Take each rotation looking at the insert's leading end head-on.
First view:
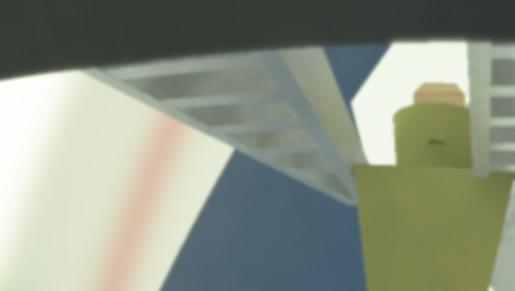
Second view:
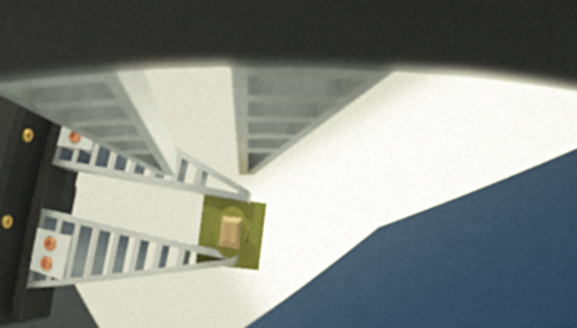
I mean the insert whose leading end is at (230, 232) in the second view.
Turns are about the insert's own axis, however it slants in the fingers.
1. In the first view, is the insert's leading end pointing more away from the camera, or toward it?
Away
